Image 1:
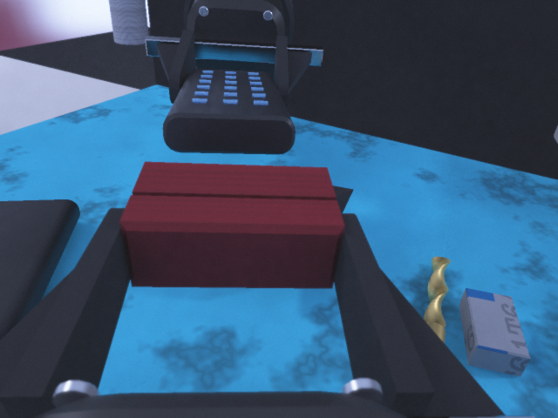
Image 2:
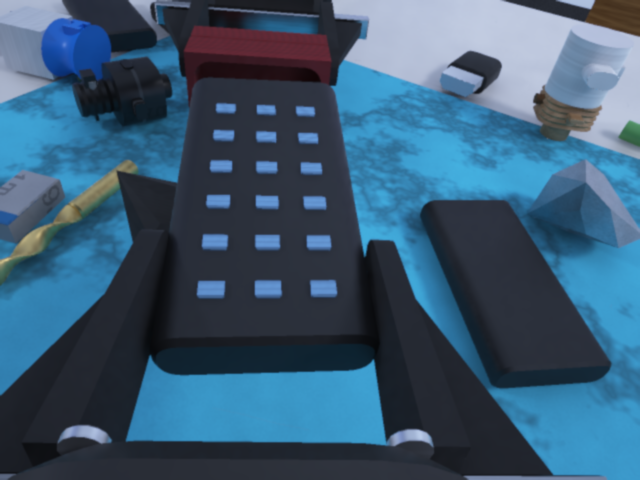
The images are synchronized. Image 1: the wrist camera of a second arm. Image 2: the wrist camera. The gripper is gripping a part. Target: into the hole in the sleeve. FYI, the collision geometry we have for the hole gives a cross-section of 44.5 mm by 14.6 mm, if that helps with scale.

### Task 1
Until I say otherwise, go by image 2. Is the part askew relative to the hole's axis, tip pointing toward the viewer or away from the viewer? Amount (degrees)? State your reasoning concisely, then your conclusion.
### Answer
If it were straight, the part would be seen about 25° from end-on
It's seen about 33° from end-on
Its tail end leans 33 - 25 = 8° away from the viewer, so its tip points toward the viewer
Answer: Toward, 8 degrees

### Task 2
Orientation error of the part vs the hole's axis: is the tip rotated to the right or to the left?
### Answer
Left

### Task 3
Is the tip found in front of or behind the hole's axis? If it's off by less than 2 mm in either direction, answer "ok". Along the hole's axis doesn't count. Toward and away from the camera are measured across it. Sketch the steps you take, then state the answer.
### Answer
Image 2: tip at (265, 97), hole at (258, 85)
Image 1: tip at (230, 135), hole at (237, 195)
Let g be the gap along the axis, d the offset away from image 2's camera, and s the offset to the right in image 2
s ≈ 2.6 mm
In image 2 it looks 3.4 mm out along the axis: 0.4 g + 0.92 d - 0.02 s = 3.4
In image 1 it looks 19.4 mm out along the axis: 0.55 g - 0.83 d - 0.08 s = 19.4
Solving: g = 24.9 mm, d = -7.1 mm
Answer: In front

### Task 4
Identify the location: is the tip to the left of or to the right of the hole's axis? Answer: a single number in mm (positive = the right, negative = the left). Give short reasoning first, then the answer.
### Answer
Tip at (265, 97), hole at (258, 85)
Gap along the axis ≈ 25.0 mm
Pushed straight in, it lands at (267, 66)
Its miss has a component of 7.4 px to the right
Scale that way ≈ 2.89 px/mm
Offset = 7.4 / 2.89 = 2.6 mm
Answer: 2.6

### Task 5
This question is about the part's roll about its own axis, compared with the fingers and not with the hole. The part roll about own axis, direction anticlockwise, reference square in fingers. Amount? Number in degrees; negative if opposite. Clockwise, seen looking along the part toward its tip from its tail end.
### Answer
0
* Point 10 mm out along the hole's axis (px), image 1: (238, 177)
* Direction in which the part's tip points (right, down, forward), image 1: [0.09, 0.46, -0.88]
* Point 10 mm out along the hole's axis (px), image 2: (257, 97)
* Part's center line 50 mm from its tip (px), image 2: (266, 214)
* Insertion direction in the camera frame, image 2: [-0.05, -0.66, 0.75]
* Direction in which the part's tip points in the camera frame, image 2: [-0.08, -0.76, 0.65]
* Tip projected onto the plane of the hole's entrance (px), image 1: (226, 174)
